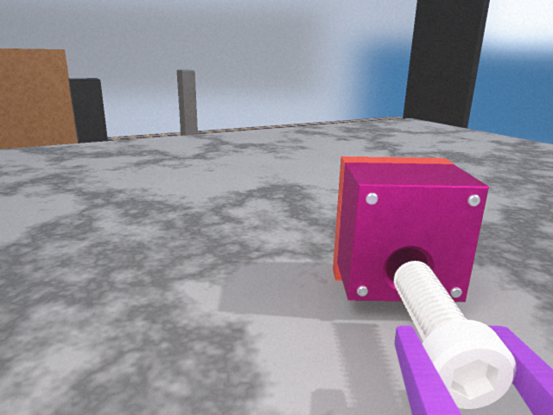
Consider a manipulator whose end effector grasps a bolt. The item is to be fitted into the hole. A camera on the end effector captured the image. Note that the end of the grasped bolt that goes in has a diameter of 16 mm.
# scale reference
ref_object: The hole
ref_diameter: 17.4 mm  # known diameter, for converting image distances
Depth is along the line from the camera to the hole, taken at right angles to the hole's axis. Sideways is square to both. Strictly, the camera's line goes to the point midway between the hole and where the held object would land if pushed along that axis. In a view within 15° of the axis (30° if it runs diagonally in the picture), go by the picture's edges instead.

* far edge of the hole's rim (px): (417, 284)
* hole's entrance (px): (408, 269)
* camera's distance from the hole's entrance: 18.4 cm
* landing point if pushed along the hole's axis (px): (409, 272)
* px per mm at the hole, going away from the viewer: 2.1
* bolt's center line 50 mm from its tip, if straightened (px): (464, 362)

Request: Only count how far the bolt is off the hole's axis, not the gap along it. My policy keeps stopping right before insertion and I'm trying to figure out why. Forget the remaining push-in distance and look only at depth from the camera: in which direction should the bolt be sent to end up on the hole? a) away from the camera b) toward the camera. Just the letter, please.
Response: b

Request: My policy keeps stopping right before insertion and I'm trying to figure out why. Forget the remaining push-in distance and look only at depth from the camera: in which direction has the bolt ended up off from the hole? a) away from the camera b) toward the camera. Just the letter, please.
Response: a
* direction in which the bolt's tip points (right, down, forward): [0.00, -0.35, 0.94]
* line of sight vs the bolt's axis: 34 degrees
